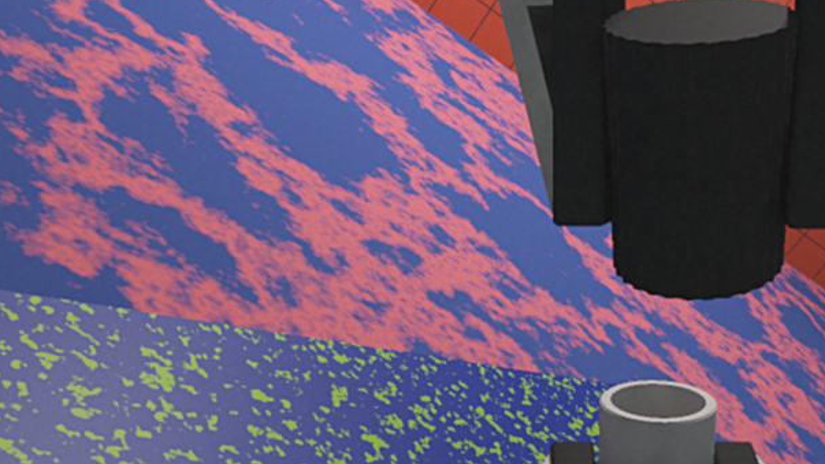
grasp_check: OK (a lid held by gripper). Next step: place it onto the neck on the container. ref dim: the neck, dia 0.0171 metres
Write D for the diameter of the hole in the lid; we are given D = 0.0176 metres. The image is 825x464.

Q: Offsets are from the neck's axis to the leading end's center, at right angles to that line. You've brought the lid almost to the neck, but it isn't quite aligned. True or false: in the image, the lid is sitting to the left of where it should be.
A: False
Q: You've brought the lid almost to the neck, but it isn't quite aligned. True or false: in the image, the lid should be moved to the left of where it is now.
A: True
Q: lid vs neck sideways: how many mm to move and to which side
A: 4.4 mm, left
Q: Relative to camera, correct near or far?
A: Far
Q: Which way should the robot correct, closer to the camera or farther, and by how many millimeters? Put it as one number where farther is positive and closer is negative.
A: +2.8 mm
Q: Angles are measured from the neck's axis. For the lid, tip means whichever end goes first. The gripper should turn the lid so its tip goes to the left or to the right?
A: So the tip goes to the left.
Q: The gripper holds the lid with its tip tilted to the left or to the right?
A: The tip is tilted to the right.
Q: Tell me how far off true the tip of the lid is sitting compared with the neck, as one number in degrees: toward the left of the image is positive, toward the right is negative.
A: -3°
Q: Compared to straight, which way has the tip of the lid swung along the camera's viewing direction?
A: Away from the camera
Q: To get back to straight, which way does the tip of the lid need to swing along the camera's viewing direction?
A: Toward the camera
